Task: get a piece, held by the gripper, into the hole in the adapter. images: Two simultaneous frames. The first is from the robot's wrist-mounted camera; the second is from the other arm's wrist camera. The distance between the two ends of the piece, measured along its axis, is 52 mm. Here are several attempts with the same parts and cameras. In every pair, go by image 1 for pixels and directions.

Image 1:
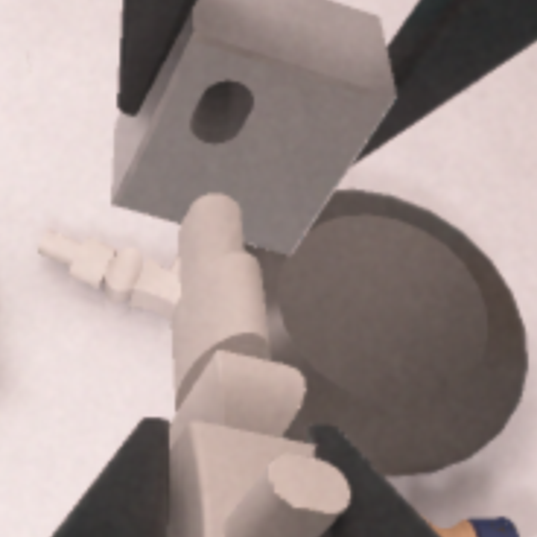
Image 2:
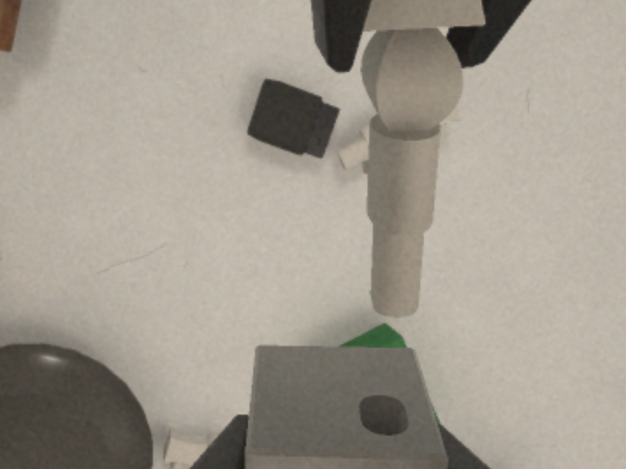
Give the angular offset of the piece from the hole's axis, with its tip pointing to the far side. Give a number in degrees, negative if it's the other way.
-1.0

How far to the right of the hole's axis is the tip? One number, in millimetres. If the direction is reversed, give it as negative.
-2.0

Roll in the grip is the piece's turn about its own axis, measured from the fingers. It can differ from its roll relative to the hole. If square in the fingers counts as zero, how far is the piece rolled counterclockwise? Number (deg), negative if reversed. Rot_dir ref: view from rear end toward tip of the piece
-19.4

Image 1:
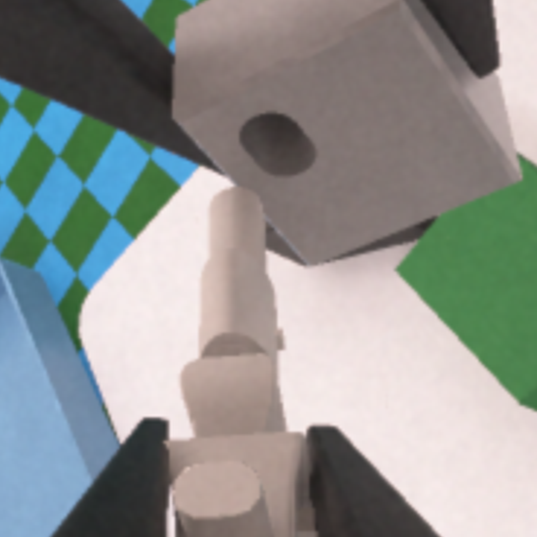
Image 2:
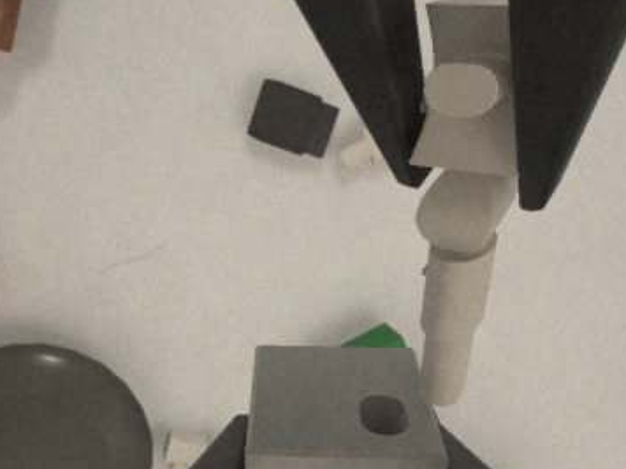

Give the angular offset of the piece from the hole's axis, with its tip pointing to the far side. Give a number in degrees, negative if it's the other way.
0.0

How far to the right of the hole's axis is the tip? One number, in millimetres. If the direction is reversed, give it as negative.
-4.7

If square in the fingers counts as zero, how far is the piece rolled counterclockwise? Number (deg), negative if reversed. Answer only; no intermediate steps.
12.1

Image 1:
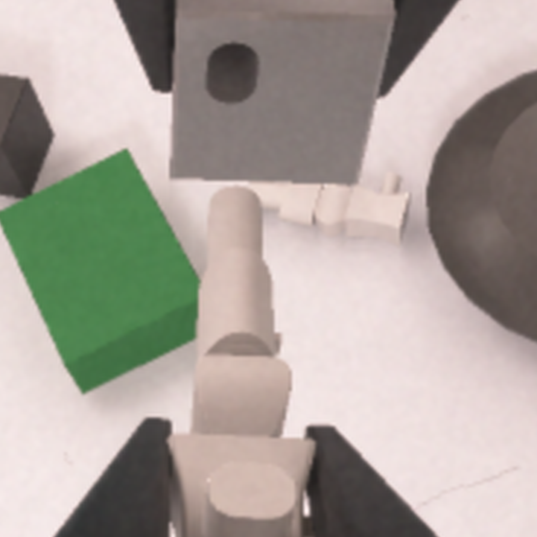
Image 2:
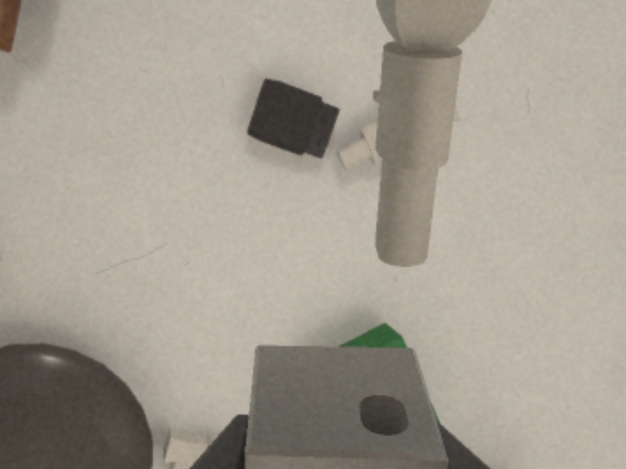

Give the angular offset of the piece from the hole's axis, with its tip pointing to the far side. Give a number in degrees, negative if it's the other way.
0.0

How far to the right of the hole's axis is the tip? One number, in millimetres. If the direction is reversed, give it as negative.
0.0

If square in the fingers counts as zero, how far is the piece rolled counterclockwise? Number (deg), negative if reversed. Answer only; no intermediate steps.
0.0

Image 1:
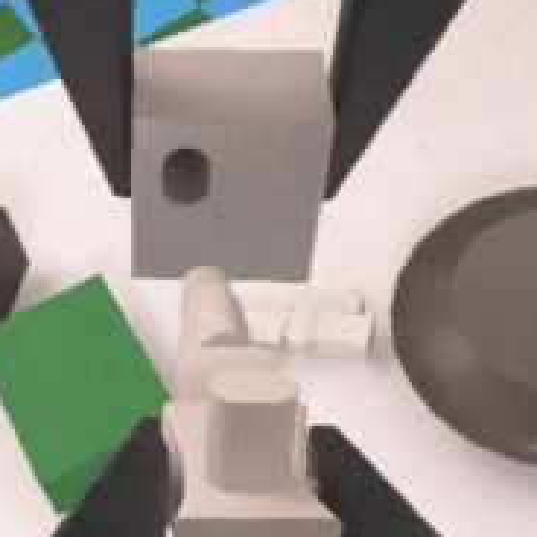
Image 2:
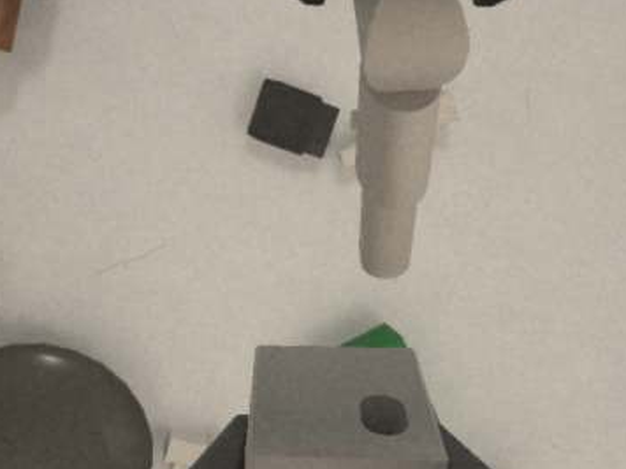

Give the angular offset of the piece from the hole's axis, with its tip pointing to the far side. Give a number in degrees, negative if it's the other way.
16.7

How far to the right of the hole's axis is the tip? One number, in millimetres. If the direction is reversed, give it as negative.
2.0

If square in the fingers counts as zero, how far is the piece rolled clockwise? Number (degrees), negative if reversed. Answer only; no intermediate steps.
-0.4

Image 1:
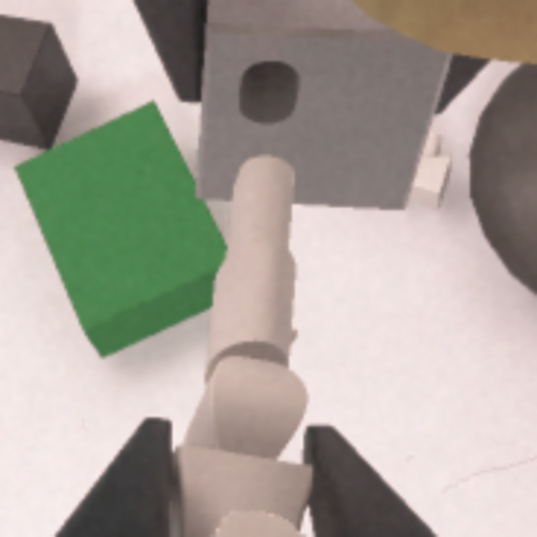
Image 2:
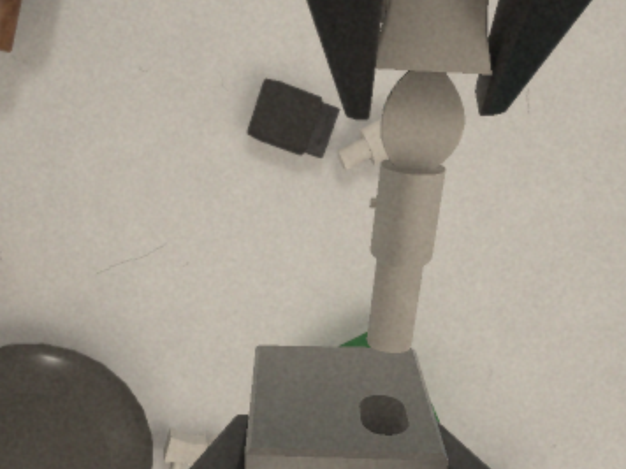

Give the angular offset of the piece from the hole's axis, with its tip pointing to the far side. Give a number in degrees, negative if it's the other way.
-7.5

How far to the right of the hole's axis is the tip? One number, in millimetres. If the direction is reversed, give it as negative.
-0.4

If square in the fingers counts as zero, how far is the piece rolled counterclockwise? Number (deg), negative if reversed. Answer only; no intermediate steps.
-6.9

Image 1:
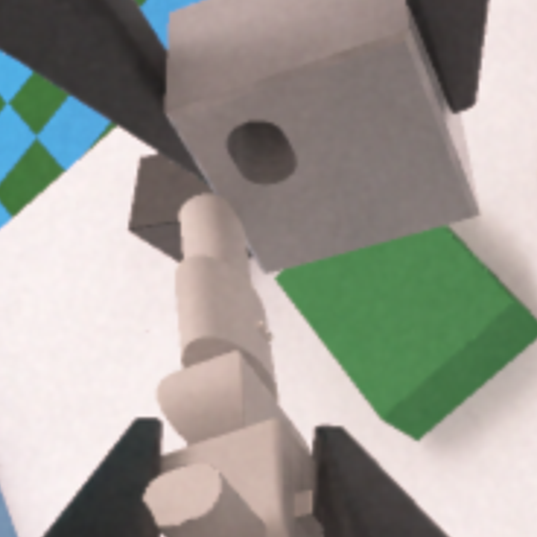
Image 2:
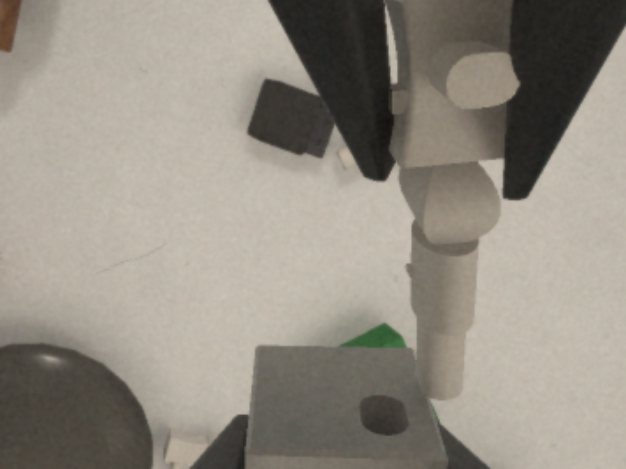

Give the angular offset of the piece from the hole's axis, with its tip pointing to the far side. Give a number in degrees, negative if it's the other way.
1.9

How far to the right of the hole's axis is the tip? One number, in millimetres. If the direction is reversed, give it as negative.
-5.7

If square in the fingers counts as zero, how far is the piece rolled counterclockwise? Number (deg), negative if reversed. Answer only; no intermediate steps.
28.5
